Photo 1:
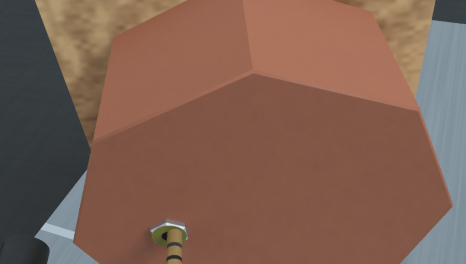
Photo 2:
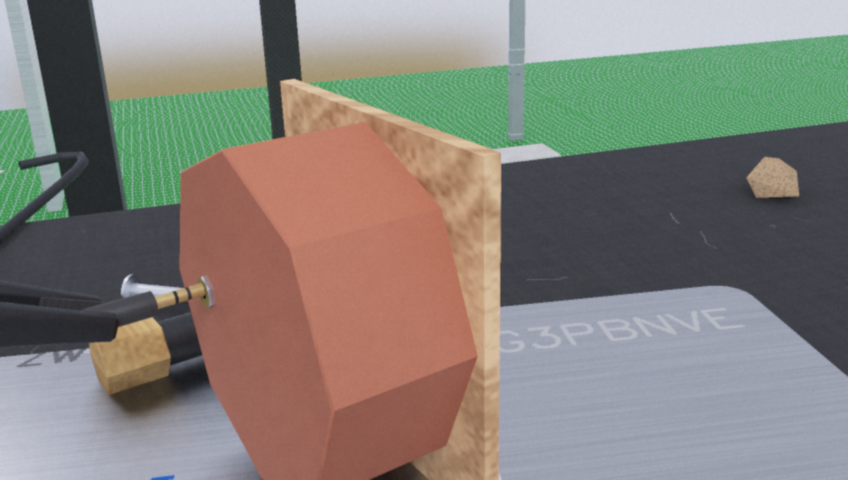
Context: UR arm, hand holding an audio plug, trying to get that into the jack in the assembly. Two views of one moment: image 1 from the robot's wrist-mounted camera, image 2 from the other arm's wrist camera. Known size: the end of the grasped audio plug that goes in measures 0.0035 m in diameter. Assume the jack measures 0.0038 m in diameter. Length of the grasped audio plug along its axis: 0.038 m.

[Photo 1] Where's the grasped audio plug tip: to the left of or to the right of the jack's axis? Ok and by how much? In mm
Right, 1.3 mm

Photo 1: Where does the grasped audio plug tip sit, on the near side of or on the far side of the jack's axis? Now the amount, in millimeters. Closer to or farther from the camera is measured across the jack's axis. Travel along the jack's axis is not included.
Near side, 2.1 mm

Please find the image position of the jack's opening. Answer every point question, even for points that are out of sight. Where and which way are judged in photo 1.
(169, 236)

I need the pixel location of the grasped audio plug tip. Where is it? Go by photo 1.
(174, 231)

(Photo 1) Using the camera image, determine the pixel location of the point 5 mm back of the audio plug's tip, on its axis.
(174, 249)

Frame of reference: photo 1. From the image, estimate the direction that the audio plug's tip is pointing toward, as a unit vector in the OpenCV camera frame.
[-0.07, -0.68, 0.73]

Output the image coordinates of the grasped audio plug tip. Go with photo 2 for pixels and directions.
(204, 288)

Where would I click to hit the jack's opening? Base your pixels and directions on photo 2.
(203, 292)

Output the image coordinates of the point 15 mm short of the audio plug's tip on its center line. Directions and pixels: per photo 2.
(149, 304)

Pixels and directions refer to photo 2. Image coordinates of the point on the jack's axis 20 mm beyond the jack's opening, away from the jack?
(130, 313)

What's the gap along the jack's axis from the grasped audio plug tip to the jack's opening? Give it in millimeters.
0.2 mm

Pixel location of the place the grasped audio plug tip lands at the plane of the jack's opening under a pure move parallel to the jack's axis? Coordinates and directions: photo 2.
(204, 288)

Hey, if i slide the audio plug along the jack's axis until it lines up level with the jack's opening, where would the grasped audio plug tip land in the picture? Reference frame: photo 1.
(174, 231)
